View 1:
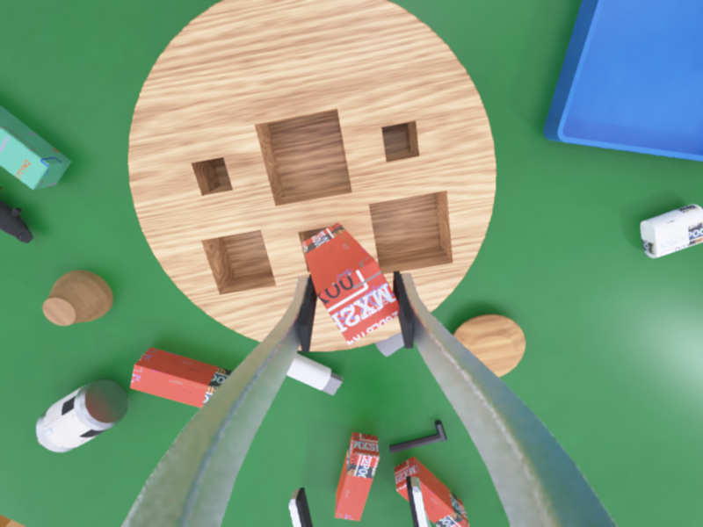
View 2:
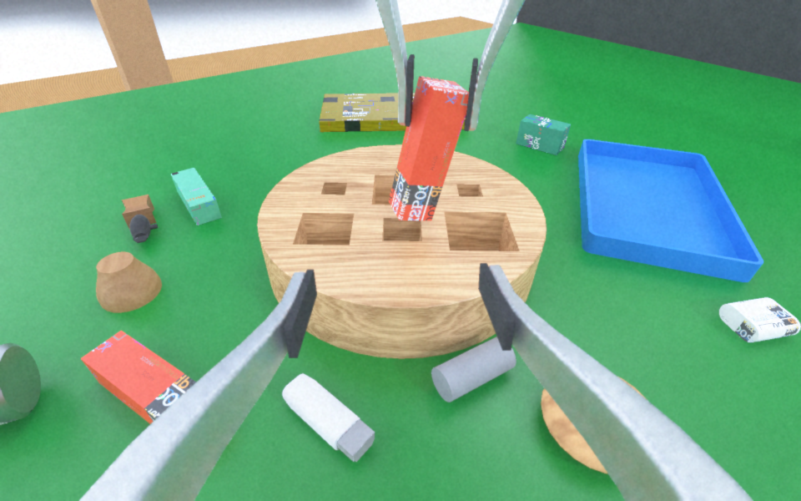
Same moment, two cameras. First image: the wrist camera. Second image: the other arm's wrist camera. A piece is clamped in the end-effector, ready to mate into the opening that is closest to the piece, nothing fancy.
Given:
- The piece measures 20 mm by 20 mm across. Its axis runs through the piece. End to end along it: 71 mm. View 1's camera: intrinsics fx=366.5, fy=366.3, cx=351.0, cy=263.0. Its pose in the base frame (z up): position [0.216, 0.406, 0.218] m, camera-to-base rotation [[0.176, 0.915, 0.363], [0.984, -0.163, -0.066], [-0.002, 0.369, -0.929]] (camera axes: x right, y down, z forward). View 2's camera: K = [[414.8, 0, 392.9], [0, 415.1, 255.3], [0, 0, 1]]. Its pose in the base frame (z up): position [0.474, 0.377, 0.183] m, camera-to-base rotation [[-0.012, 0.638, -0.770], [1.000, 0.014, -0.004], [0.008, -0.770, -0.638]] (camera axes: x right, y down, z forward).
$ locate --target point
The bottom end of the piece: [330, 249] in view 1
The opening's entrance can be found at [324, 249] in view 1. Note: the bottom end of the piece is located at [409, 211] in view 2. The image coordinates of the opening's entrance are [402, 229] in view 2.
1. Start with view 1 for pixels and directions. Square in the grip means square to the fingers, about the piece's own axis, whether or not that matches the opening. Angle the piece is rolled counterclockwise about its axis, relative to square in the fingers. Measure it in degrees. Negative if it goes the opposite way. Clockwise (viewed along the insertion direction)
+27
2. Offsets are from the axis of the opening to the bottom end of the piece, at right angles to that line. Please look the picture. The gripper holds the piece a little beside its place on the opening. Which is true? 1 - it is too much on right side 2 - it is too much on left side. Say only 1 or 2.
1
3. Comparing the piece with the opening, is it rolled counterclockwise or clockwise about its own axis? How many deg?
counterclockwise, 18°
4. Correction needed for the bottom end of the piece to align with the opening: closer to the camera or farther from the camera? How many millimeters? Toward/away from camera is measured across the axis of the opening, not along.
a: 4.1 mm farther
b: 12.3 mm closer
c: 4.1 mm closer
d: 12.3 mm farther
a
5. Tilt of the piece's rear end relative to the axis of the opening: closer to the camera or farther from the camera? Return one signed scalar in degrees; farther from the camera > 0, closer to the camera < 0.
-8
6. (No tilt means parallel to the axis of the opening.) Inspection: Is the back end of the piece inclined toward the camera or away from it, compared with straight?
The back end is inclined 8° toward the camera.
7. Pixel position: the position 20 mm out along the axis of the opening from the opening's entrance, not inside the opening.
[321, 263]
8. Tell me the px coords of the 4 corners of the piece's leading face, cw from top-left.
[301, 243], [337, 221], [357, 256], [322, 277]
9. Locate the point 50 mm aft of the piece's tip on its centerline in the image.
[349, 282]
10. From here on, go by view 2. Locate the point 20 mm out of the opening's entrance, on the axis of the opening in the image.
[402, 200]
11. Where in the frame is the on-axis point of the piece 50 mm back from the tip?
[433, 127]
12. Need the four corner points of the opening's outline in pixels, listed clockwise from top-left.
[383, 218], [420, 218], [422, 241], [382, 240]
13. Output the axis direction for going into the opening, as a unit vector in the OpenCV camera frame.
[-0.01, 0.77, 0.64]
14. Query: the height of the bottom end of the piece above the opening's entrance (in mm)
10.7 mm
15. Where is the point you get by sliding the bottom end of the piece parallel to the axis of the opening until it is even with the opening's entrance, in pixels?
[409, 226]
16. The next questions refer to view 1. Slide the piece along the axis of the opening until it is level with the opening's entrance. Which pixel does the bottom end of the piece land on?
[331, 242]
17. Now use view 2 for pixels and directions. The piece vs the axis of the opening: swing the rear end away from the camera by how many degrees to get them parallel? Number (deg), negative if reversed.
-4
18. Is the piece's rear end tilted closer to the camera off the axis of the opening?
no
